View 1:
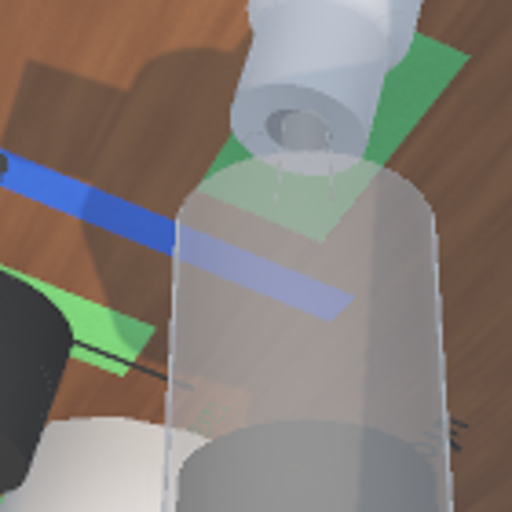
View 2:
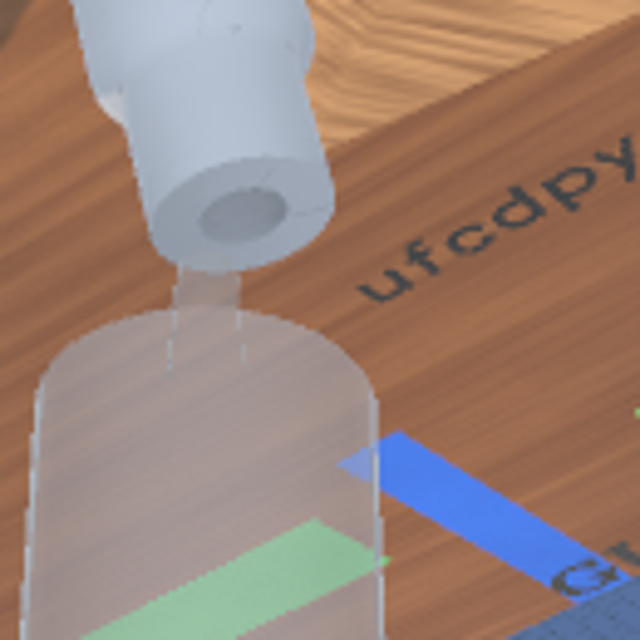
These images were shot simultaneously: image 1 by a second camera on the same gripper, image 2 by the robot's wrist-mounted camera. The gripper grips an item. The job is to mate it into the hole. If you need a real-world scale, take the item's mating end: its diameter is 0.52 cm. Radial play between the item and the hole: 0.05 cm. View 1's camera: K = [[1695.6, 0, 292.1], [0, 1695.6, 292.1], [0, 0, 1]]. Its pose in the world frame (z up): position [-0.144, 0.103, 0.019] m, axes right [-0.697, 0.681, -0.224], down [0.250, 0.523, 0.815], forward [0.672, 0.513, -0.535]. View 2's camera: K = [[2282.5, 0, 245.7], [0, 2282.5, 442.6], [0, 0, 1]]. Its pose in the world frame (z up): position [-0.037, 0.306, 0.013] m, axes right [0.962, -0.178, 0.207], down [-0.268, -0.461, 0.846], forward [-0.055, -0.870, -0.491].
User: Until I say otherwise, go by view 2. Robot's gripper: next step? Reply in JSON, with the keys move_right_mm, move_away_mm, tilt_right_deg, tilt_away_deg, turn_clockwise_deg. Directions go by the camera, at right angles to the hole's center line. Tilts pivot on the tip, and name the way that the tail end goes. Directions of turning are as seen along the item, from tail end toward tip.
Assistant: {"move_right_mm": 3.3, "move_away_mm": -2.0, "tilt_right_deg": 11, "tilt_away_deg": 7, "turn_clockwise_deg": 0}
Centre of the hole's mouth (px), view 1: (297, 131)
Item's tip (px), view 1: (304, 124)
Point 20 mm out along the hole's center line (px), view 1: (246, 306)
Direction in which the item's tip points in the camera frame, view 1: [0.00, -0.81, 0.58]
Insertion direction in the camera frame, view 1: [0.22, -0.81, 0.53]
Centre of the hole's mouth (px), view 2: (243, 216)
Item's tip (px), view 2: (207, 267)
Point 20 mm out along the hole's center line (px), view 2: (307, 462)
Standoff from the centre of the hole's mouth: 2 mm
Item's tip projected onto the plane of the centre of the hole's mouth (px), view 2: (201, 243)
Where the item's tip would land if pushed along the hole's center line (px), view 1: (309, 108)

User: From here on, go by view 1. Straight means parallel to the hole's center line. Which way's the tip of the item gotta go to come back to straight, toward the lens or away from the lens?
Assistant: Toward

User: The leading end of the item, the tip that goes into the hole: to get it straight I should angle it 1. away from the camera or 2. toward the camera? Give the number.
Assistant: 2
